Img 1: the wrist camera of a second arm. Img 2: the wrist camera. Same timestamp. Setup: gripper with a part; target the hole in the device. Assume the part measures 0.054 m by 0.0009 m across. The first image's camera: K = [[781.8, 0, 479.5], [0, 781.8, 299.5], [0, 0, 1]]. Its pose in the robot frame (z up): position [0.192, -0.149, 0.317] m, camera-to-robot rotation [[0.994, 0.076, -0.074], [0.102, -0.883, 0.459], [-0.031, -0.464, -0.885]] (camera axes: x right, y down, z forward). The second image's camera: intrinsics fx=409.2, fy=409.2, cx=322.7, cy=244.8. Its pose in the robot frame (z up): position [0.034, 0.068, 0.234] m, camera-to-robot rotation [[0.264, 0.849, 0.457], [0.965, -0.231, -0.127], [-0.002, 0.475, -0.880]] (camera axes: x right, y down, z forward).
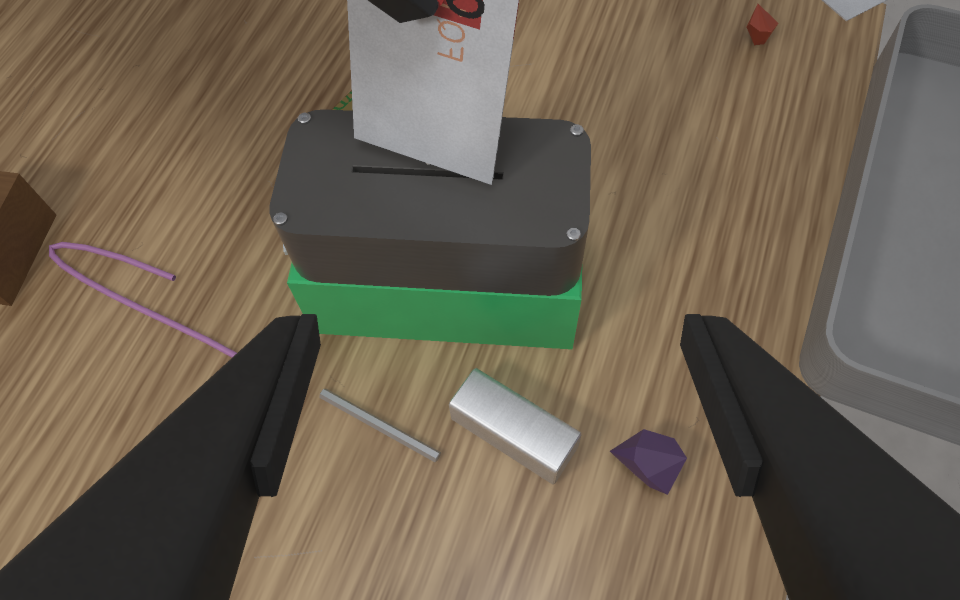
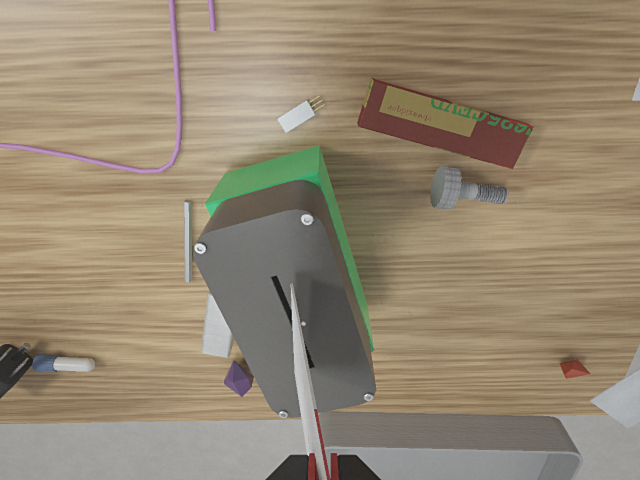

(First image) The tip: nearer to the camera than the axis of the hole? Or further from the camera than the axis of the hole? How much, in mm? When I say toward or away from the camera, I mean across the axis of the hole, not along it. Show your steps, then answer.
The first image: tip at [422, 160], hole at [427, 172]
The second image: tip at [293, 331], hole at [294, 325]
Let g be the gap along the axis, d the offset away from the first image's camera, and s the offset to the right in the first image
s ≈ -1.1 mm
In the first image it looks 4.3 mm out along the axis: 0.61 g + 0.8 d = 4.3
In the second image it looks 2.7 mm out along the axis: 0.64 g - 0.46 d + 0.62 s = 2.7
Solving: g = 5.9 mm, d = 0.9 mm
Answer: 0.9 mm further
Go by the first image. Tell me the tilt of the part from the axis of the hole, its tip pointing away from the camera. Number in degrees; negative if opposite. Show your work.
Tip at [422, 160]
50 mm back along its center line: [427, 43]
If it were straight, that would be at [406, 59]
The difference has a component of 14.9 px further from the camera
At about 2.39 px/mm, that's 14.9 / 2.39 = 6.2 mm
Its back end leans asin(6.2 / 50) = 7° that way, so its tip points nearer to the camera
Answer: -7
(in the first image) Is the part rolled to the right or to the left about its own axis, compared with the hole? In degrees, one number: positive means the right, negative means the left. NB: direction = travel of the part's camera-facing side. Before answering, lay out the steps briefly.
Across its tip, its midline runs from [358, 138] to [488, 183]
Matched to the hole, that would run from [351, 152] to [492, 169]
So it's rolled about 16° to the left
Answer: -16
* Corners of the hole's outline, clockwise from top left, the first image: [353, 165], [502, 172], [502, 178], [352, 171]
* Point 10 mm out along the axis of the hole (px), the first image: [424, 155]
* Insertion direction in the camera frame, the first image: [0.03, 0.46, 0.89]
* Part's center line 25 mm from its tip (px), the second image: [301, 375]
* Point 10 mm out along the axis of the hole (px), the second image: [292, 340]
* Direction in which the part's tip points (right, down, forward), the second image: [-0.18, -0.52, 0.84]
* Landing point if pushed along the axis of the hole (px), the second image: [294, 323]
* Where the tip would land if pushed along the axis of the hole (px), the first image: [423, 170]
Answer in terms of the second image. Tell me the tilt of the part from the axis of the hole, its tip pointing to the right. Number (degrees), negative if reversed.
-11
